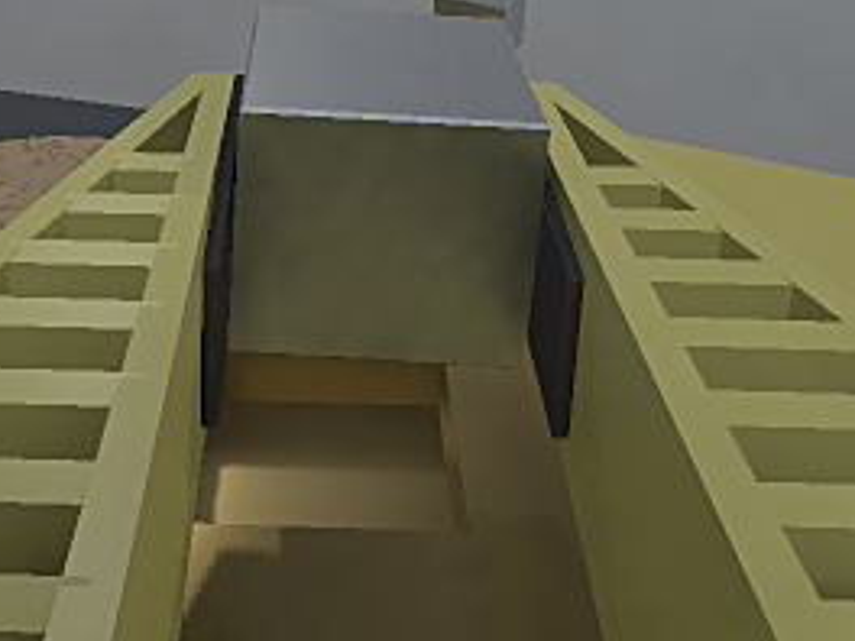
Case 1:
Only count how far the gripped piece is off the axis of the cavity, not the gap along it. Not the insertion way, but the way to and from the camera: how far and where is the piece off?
1.9 mm too close to the camera

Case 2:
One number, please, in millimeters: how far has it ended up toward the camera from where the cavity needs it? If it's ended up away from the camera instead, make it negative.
+1.9 mm

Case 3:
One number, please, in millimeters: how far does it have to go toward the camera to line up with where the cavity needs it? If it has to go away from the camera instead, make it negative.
-1.9 mm

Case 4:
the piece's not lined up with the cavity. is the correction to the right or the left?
to the left

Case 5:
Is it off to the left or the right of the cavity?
right

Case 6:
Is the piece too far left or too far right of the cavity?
right

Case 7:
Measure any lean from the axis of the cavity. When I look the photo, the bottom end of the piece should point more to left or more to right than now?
right

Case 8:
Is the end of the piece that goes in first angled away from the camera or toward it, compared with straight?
toward

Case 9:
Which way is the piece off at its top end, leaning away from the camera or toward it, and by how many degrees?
Away from the camera, 2°

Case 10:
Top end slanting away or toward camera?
away
